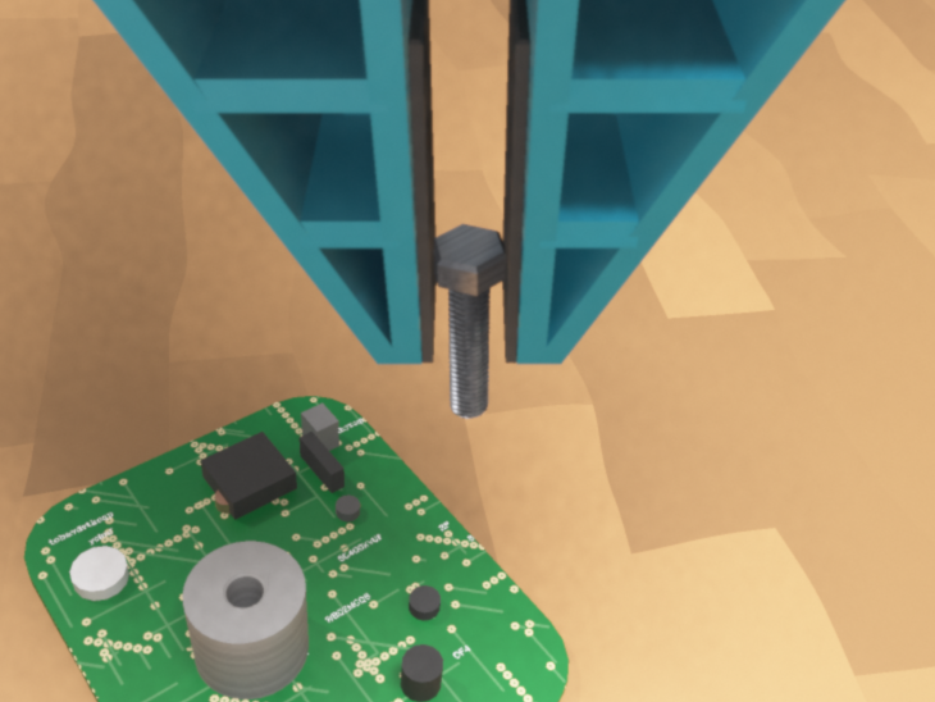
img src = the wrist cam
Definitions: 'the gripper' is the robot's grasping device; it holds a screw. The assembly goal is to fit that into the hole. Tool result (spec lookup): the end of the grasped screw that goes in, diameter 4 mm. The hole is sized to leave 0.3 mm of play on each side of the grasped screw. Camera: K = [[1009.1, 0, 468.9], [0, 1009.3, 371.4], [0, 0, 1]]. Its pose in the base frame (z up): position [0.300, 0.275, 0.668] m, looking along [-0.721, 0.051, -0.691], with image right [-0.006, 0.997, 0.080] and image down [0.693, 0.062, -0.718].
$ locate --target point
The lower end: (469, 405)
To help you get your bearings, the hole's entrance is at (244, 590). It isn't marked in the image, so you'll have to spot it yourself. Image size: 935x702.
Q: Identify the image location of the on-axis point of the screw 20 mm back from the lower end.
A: (469, 249)
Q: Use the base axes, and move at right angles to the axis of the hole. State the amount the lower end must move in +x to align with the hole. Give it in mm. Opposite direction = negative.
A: +0.9
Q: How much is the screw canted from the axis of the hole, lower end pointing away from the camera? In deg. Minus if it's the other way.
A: +0.4
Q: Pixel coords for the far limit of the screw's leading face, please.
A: (467, 391)
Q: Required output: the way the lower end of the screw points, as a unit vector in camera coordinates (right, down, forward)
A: [0.00, 0.71, 0.70]
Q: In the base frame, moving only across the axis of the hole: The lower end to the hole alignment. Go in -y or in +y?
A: -y
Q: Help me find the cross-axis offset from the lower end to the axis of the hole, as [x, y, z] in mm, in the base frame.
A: [0.9, -25.0, 0.0]
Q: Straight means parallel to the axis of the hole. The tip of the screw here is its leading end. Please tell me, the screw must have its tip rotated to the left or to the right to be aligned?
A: To the left.
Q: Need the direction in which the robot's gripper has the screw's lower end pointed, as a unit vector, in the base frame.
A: [-0.01, 0.08, -1.00]
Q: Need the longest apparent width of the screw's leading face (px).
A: 39 px
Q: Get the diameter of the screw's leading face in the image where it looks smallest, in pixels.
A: 28 px
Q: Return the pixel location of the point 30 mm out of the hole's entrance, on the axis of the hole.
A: (223, 424)
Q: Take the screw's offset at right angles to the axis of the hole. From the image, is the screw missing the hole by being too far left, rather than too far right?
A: No
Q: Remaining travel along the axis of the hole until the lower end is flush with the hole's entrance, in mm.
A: 34.0 mm
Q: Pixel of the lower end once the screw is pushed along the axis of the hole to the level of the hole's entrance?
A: (447, 594)
